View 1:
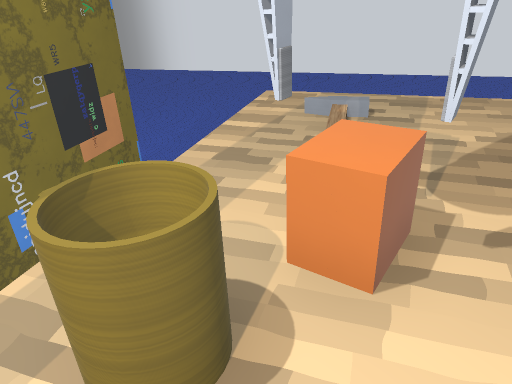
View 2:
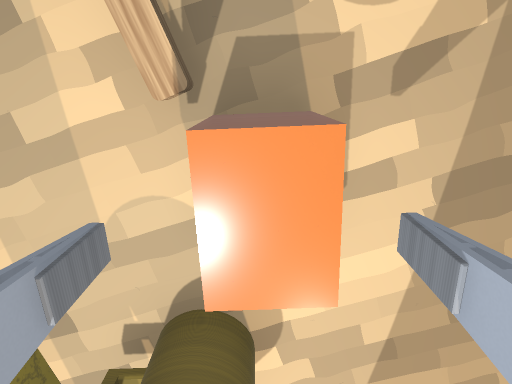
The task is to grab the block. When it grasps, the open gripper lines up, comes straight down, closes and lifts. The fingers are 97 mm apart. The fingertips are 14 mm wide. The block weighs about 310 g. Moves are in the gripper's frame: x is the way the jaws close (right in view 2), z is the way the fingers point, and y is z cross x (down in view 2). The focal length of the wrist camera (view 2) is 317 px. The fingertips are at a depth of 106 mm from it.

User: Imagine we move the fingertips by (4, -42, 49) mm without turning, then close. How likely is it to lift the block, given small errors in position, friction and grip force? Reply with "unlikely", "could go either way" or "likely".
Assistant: unlikely

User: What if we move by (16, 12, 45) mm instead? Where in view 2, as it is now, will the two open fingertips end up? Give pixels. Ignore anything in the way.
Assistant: (188, 221) and (390, 214)

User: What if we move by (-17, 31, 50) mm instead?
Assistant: (129, 253) and (318, 247)
